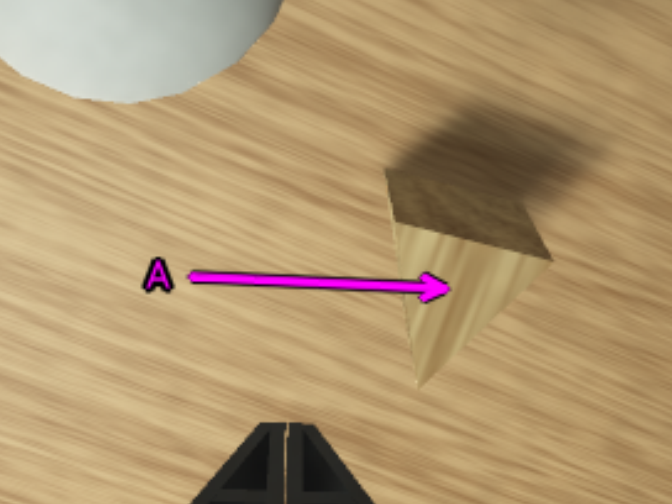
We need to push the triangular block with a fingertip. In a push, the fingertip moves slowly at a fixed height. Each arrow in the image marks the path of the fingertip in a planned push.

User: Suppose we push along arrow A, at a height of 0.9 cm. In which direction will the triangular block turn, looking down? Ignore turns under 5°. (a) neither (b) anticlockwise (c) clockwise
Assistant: b
